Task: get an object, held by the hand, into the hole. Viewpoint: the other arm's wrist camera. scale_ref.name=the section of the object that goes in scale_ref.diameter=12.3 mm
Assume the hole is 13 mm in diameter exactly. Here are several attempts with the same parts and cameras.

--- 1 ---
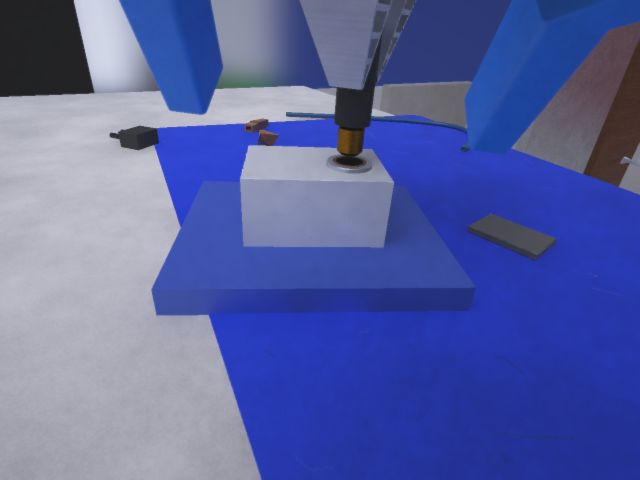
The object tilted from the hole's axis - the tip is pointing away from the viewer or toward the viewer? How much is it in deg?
toward, 0.3 deg
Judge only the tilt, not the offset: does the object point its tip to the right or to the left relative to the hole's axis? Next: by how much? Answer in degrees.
left, 0.1 deg
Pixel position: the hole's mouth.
[349, 161]
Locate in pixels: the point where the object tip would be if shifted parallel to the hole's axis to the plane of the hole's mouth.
[348, 158]
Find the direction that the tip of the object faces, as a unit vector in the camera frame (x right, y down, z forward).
[-0.06, 0.87, 0.50]

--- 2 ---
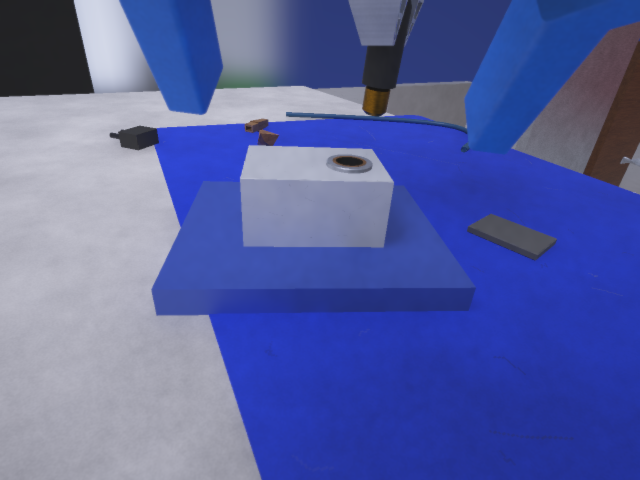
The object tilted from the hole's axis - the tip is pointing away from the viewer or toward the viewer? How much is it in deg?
away, 3.9 deg
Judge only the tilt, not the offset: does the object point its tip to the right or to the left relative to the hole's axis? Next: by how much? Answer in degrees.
left, 3.2 deg
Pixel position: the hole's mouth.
[349, 161]
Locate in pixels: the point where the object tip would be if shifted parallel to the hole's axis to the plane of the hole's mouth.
[369, 147]
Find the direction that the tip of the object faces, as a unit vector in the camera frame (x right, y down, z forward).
[-0.10, 0.82, 0.56]

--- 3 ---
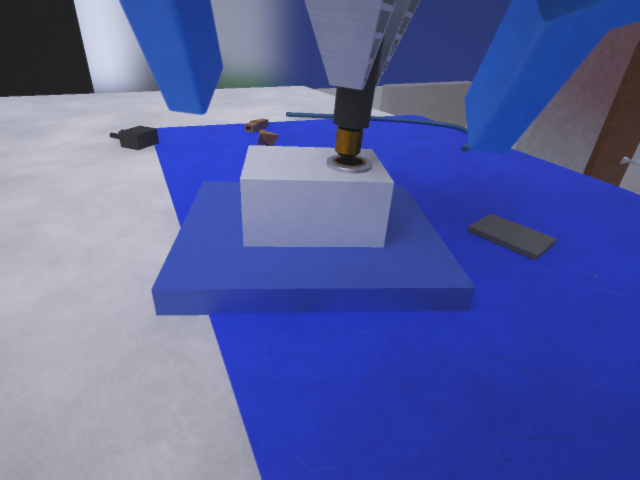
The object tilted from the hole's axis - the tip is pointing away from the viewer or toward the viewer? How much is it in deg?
toward, 1.0 deg
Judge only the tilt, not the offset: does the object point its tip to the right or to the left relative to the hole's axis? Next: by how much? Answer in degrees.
left, 2.3 deg
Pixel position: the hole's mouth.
[349, 161]
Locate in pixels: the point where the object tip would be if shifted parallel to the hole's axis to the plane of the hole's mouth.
[346, 159]
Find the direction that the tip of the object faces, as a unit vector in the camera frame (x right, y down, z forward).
[-0.10, 0.87, 0.49]

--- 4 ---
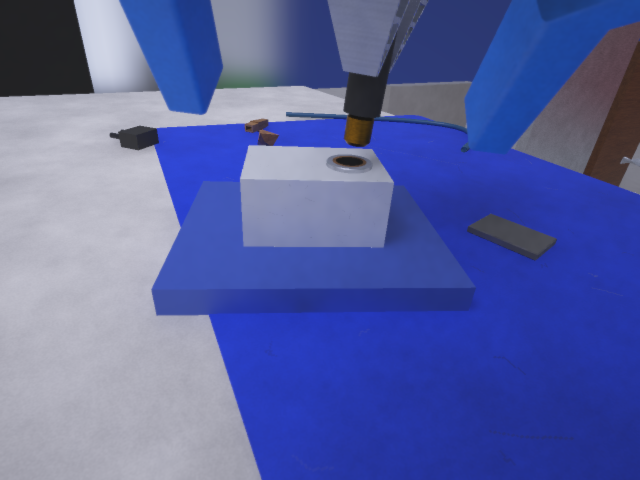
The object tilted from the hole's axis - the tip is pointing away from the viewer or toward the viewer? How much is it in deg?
toward, 0.9 deg
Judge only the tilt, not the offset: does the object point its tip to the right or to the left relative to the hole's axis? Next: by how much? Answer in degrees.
left, 4.1 deg
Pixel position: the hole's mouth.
[349, 161]
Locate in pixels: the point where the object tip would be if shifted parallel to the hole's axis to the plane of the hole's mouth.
[354, 161]
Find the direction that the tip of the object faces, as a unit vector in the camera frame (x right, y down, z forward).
[-0.13, 0.86, 0.49]

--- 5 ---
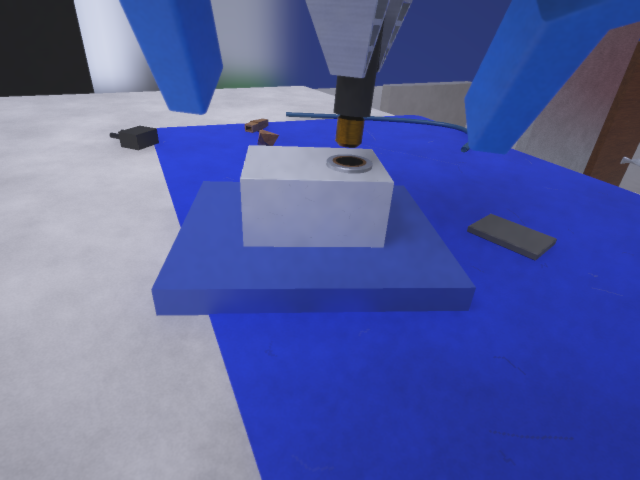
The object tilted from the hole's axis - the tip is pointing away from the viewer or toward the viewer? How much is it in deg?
toward, 5.4 deg
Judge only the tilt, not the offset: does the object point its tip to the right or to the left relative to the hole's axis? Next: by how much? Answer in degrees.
left, 1.7 deg
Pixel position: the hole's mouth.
[349, 161]
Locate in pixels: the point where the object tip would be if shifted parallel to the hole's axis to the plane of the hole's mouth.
[346, 160]
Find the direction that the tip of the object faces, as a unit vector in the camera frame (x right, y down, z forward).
[-0.09, 0.90, 0.42]

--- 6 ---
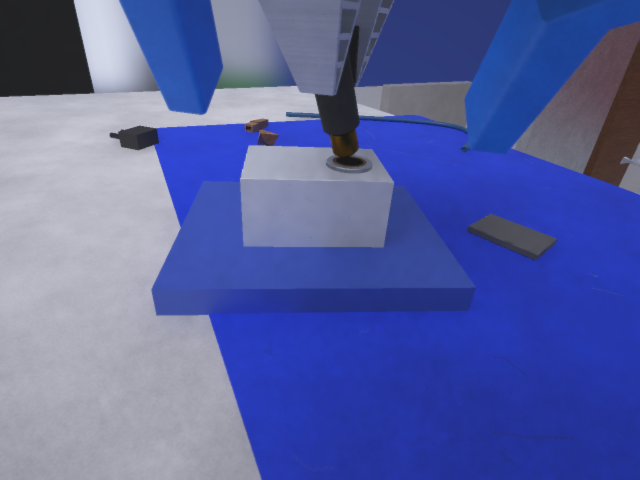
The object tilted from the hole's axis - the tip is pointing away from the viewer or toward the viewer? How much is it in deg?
away, 15.2 deg
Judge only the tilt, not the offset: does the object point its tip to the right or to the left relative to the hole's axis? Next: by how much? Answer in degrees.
right, 14.2 deg
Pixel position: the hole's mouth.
[349, 161]
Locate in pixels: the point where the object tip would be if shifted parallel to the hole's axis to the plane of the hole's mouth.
[345, 160]
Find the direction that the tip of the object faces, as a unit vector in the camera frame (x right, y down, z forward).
[0.22, 0.71, 0.67]

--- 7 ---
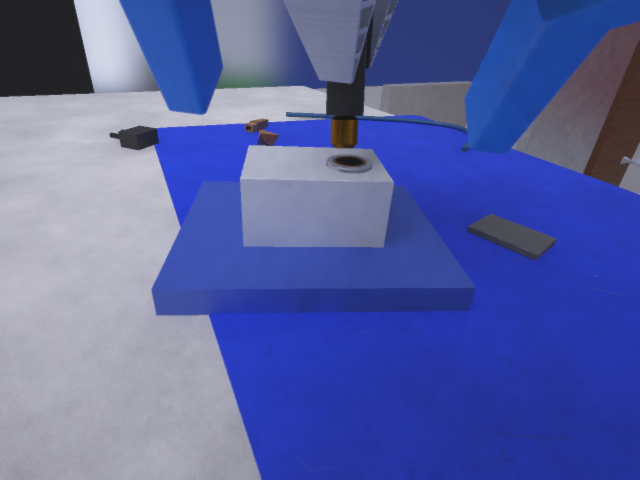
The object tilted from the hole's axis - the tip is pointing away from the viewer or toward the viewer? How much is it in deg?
toward, 12.4 deg
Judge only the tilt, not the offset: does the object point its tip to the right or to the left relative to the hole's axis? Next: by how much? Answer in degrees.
right, 3.6 deg
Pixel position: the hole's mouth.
[349, 161]
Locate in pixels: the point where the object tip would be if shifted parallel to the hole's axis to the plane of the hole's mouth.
[342, 163]
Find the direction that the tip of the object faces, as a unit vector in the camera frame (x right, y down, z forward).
[-0.01, 0.95, 0.30]

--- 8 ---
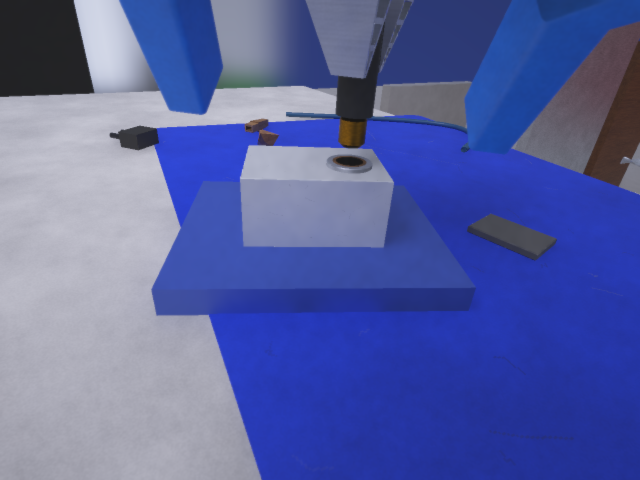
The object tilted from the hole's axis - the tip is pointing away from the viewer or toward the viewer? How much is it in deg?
0.0 deg
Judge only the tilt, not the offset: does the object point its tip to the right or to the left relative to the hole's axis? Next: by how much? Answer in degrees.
0.0 deg
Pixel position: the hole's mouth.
[349, 161]
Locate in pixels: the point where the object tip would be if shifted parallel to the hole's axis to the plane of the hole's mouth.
[349, 161]
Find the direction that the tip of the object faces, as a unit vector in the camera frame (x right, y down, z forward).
[-0.06, 0.86, 0.50]
